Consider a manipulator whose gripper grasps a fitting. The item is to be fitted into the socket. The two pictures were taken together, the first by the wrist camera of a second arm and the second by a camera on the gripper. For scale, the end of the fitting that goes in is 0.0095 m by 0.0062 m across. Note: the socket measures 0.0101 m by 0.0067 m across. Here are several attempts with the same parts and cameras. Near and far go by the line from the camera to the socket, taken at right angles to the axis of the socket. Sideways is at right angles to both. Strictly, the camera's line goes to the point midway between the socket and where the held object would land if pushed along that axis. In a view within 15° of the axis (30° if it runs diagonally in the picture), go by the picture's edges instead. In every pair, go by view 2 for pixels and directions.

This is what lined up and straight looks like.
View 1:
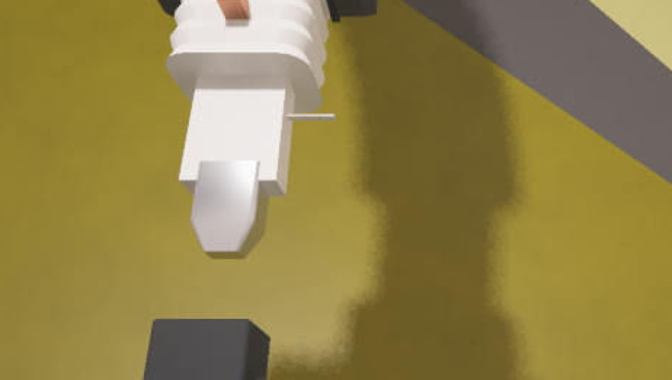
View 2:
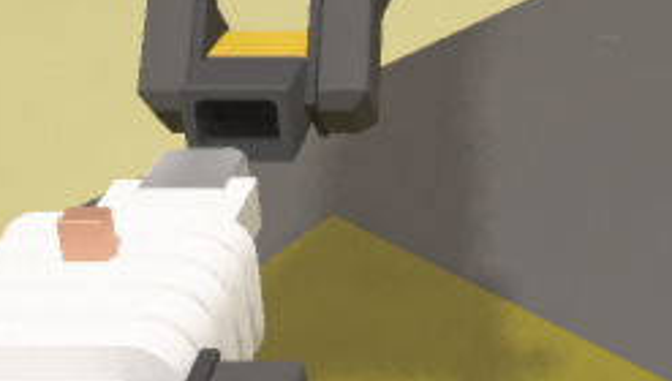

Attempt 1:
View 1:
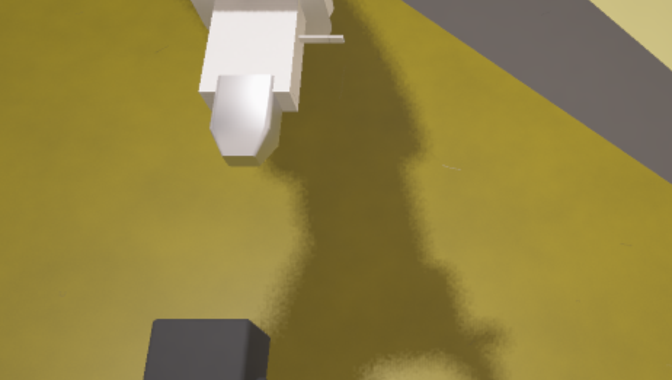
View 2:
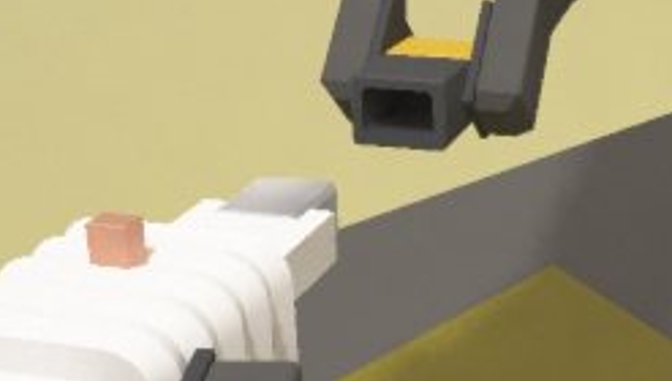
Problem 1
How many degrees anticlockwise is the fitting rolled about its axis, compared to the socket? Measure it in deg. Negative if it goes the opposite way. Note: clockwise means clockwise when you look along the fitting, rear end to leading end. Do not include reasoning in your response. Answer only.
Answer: 0
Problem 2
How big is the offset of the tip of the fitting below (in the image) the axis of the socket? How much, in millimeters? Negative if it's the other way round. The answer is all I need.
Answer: 1.5
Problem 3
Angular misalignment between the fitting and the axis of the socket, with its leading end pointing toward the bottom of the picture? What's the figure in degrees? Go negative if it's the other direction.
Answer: 0
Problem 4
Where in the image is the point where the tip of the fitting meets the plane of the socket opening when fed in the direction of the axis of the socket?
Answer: [397, 124]
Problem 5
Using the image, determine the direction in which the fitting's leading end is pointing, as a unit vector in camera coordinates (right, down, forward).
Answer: [0.25, -0.32, 0.91]

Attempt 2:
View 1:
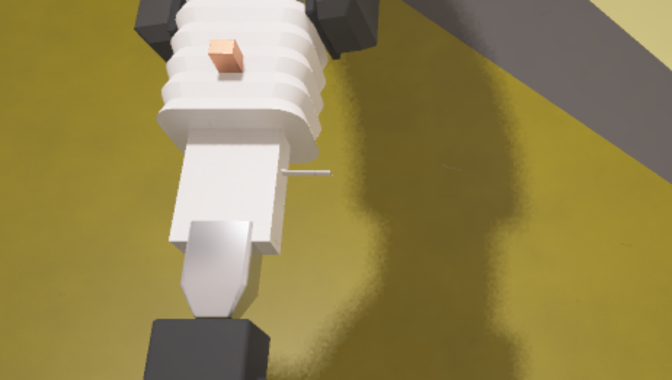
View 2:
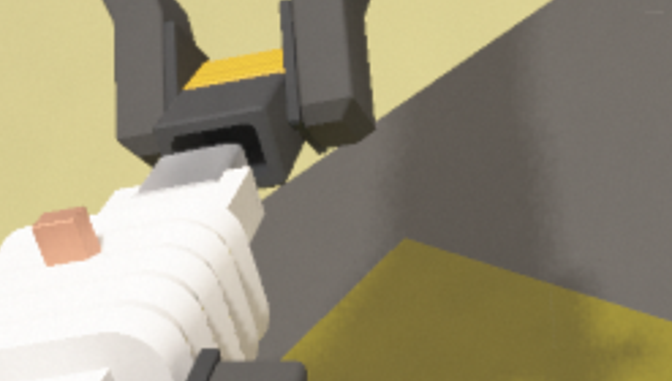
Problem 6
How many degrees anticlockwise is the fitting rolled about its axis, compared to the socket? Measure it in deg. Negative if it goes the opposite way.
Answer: 0
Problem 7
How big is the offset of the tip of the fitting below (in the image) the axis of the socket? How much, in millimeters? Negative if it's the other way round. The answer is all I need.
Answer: 0.0
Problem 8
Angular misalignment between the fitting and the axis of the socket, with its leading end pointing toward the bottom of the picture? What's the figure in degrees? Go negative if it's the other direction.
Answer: 0
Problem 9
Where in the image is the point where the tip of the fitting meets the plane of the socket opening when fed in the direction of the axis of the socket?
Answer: [219, 156]
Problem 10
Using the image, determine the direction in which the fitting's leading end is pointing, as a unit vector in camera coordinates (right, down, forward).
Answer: [0.01, -0.40, 0.91]

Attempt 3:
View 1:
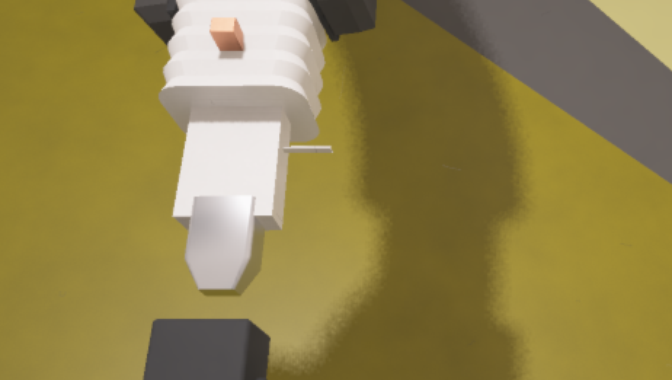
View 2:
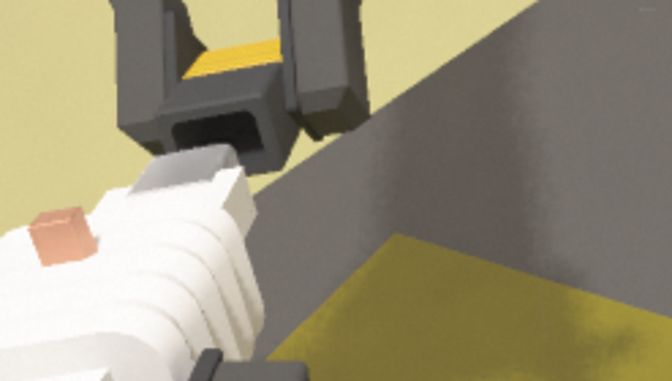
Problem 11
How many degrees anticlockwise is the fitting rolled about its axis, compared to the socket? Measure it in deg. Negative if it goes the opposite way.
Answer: 0
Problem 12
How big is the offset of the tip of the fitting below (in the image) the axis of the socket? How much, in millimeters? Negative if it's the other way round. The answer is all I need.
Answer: 0.1
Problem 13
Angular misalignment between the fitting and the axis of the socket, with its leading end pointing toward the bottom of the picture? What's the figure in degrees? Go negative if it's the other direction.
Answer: 0
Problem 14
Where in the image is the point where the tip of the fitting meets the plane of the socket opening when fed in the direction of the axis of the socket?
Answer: [218, 143]
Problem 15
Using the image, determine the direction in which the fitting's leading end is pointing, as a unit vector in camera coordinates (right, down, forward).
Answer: [0.00, -0.40, 0.92]

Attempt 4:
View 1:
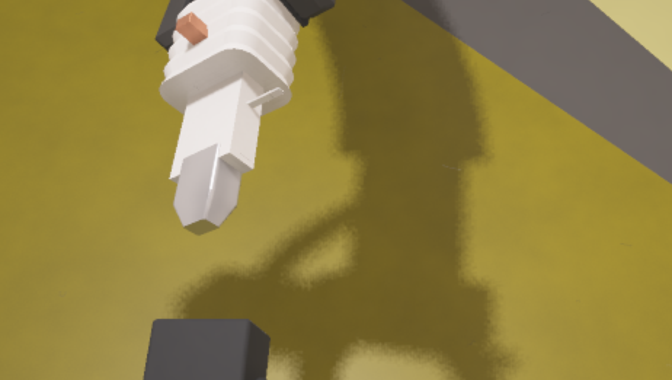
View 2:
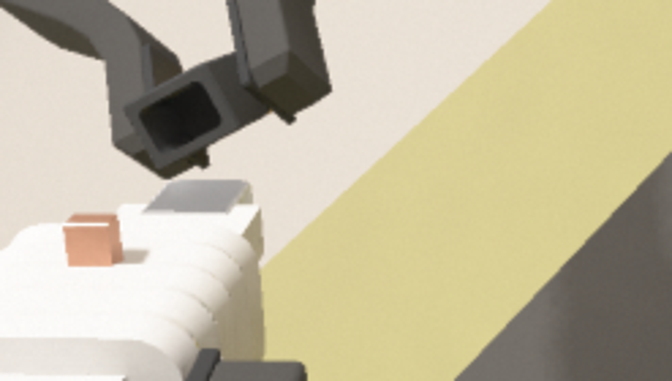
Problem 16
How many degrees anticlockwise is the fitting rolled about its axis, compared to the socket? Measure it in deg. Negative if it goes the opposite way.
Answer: -28
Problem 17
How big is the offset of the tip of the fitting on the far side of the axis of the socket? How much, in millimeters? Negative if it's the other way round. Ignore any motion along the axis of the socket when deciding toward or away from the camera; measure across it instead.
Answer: -8.7
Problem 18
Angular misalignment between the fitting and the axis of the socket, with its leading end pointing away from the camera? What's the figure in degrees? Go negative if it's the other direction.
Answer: 2
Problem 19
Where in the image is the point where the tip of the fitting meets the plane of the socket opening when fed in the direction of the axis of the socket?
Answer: [275, 157]
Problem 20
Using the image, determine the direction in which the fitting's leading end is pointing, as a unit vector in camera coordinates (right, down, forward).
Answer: [0.01, -0.32, 0.95]
